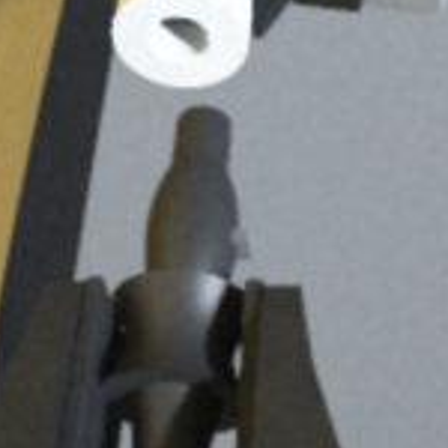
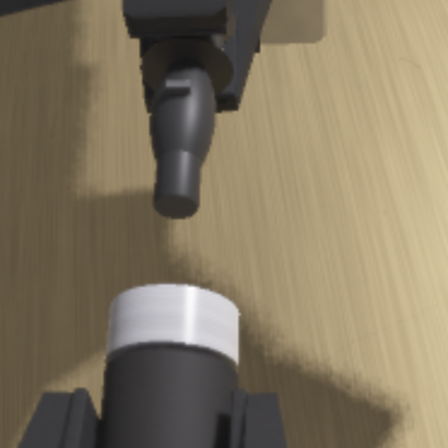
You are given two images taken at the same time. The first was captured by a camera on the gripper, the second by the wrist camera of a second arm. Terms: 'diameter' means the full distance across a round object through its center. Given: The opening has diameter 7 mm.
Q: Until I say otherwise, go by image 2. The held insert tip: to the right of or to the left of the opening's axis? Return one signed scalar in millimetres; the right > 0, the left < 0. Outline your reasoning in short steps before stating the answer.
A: Tip at (175, 207), opening at (174, 314)
Gap along the axis ≈ 13.5 mm
Pushed straight in, it lands at (169, 299)
Its miss has a component of 5.3 px to the left
Scale that way ≈ 7.97 px/mm
Offset = 5.3 / 7.97 = 0.7 mm
So: -0.7
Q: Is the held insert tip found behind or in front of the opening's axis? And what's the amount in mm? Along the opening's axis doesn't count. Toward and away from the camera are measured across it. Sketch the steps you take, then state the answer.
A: Image 2: tip at (175, 207), opening at (174, 314)
Image 1: tip at (204, 123), opening at (179, 39)
Let g be the gap along the axis, d the offset away from image 2's camera, and s the offset to the right in image 2
s ≈ -0.7 mm
In image 2 it looks 14.0 mm out along the axis: 0.91 g - 0.43 d = 14.0
In image 1 it looks 4.1 mm across the axis (right is positive): -0.92 d - 0.4 s = 4.1
Solving: g = 13.4 mm, d = -4.2 mm
So: In front, 4.2 mm
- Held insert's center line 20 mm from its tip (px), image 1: (188, 272)
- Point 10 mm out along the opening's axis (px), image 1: (170, 100)
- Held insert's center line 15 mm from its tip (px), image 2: (182, 118)
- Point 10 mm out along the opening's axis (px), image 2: (178, 246)
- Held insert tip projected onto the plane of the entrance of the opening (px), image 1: (214, 38)
